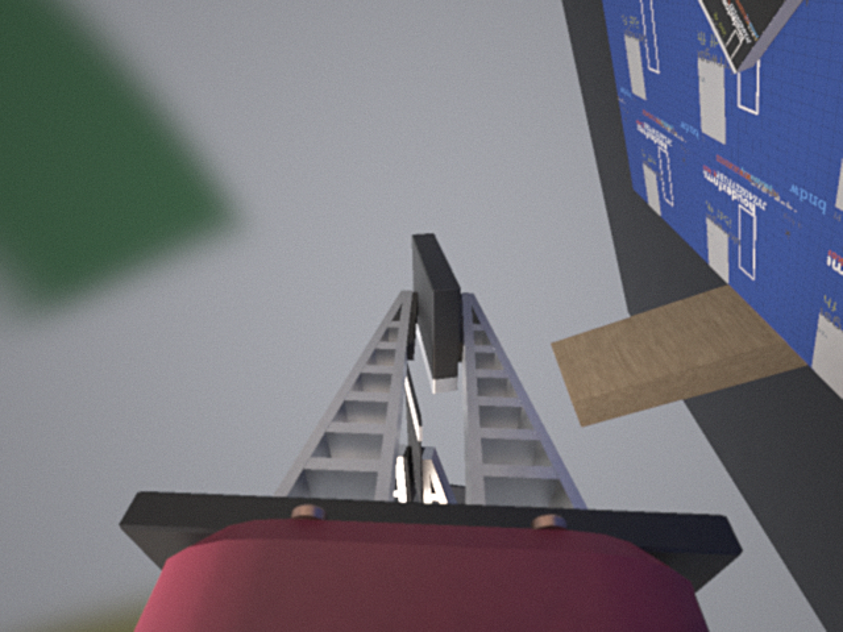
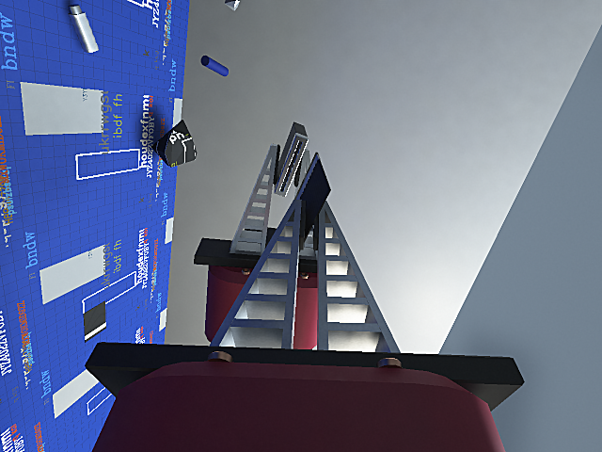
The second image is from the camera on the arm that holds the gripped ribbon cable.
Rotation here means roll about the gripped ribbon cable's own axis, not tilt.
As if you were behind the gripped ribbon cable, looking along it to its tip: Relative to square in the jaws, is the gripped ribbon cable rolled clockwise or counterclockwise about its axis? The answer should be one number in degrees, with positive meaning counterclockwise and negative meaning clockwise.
-22.2

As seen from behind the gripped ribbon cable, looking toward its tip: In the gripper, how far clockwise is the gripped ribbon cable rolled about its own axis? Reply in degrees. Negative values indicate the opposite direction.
22.2
